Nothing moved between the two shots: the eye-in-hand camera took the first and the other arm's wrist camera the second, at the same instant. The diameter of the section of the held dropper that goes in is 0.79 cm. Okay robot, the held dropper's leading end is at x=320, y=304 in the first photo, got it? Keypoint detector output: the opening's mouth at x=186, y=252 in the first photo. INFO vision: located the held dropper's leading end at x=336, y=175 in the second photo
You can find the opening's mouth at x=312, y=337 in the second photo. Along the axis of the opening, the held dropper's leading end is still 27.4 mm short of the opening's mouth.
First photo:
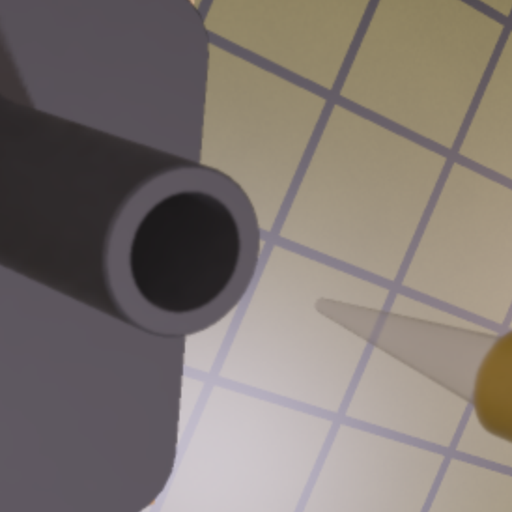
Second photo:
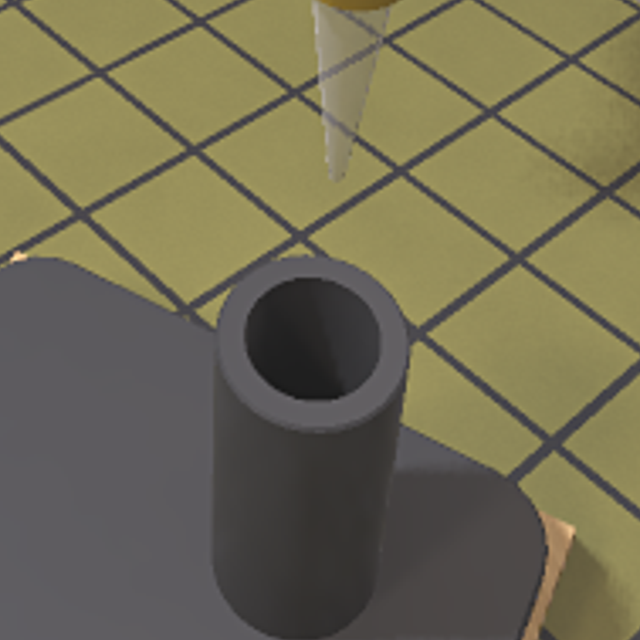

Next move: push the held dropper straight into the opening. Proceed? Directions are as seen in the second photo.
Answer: Yes. It's lined up and straight, so slide it straight in.
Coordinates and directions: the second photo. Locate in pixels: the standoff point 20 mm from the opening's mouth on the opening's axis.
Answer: x=321, y=228
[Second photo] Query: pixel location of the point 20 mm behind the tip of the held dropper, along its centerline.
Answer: x=348, y=41
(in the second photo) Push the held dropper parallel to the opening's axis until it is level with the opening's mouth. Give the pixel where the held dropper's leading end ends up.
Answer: x=323, y=329
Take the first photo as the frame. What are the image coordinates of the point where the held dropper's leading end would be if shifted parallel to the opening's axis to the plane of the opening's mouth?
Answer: x=176, y=248
